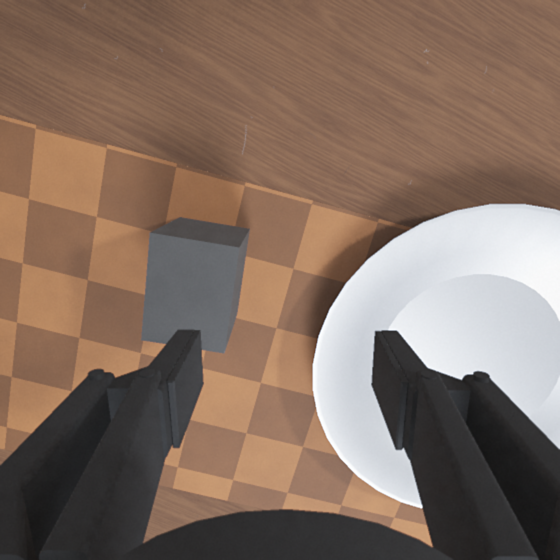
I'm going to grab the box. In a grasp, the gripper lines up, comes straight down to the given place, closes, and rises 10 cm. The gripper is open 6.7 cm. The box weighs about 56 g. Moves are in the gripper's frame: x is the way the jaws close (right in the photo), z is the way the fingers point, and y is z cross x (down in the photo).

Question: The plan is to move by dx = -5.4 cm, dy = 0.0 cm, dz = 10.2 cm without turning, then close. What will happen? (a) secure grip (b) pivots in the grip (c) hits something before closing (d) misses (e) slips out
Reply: a

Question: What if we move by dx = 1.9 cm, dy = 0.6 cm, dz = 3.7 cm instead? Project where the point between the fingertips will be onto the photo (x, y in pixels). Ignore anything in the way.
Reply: (326, 333)

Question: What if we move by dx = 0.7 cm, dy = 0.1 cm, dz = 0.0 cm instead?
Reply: (305, 361)
